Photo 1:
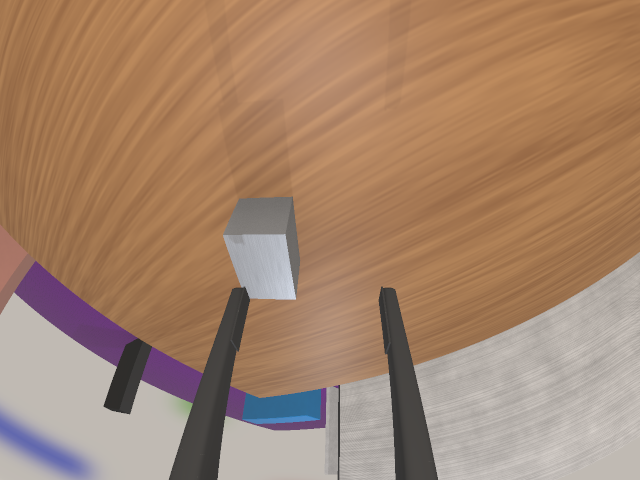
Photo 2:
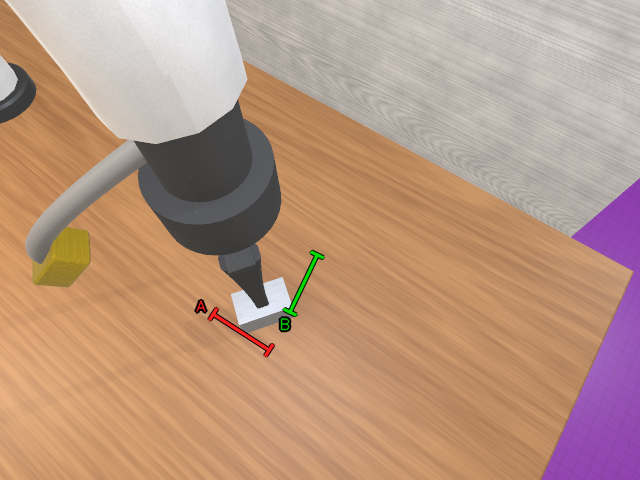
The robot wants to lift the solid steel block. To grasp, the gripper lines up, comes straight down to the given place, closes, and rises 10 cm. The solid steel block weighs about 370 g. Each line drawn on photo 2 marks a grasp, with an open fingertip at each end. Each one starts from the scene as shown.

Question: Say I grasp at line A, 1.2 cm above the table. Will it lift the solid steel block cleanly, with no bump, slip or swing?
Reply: No

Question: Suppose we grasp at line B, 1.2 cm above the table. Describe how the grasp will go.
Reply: A finger hits the solid steel block on the way in.

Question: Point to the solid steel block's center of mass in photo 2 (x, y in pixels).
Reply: (263, 305)
